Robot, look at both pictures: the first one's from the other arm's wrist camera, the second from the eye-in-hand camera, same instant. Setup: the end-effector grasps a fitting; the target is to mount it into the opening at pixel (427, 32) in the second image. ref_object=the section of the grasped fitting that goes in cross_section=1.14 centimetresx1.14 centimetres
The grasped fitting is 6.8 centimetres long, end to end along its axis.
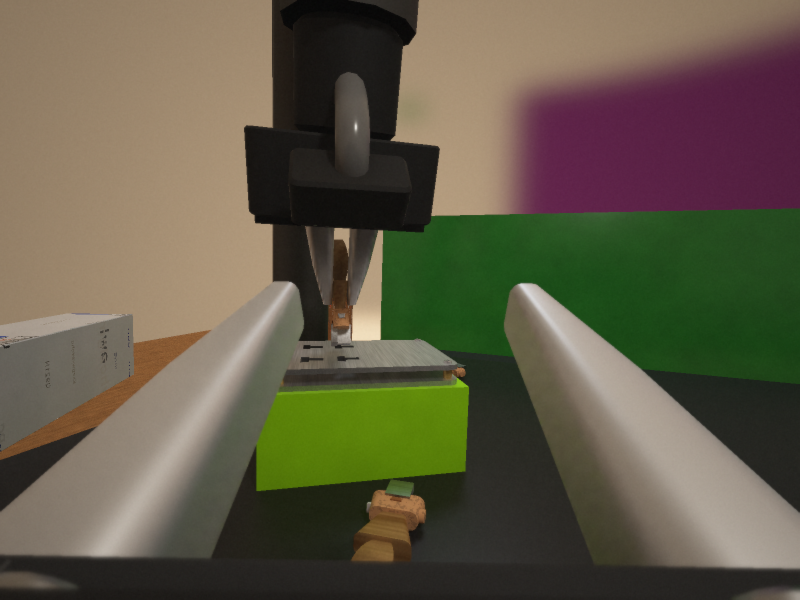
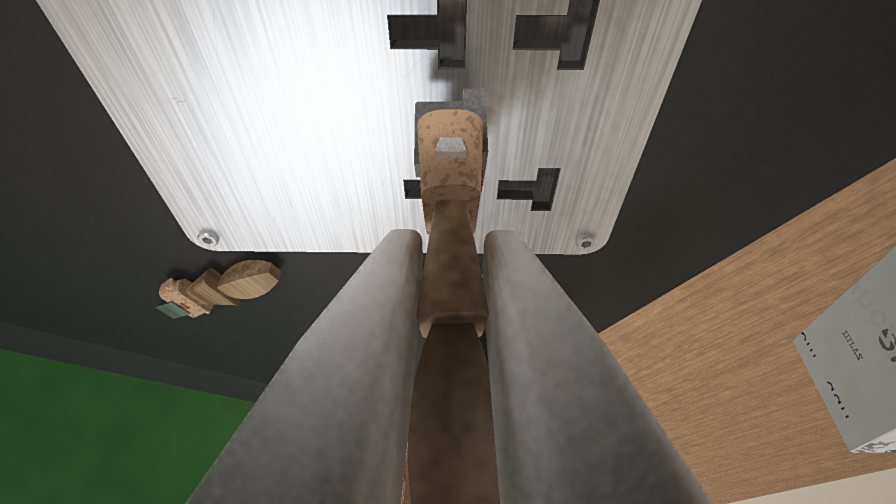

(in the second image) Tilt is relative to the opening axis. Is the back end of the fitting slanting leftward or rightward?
It slants rightward.
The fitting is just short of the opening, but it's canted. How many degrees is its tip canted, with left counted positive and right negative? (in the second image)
+3°
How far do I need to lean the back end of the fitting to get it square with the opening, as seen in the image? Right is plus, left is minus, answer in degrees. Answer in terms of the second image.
-3°
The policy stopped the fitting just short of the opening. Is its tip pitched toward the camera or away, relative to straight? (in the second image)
Its tip is pitched toward the camera.
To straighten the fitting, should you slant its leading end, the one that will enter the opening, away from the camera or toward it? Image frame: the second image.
away
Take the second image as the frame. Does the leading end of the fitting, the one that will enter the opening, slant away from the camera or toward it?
toward
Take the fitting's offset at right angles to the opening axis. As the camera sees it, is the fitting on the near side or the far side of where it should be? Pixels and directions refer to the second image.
the far side
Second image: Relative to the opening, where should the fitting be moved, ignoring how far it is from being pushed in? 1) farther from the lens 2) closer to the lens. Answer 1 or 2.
2
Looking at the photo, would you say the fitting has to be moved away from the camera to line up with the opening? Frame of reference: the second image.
No
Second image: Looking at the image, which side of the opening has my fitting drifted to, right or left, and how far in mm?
Right, 4.3 mm
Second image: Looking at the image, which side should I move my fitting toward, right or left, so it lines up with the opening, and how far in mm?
Left, 4.3 mm
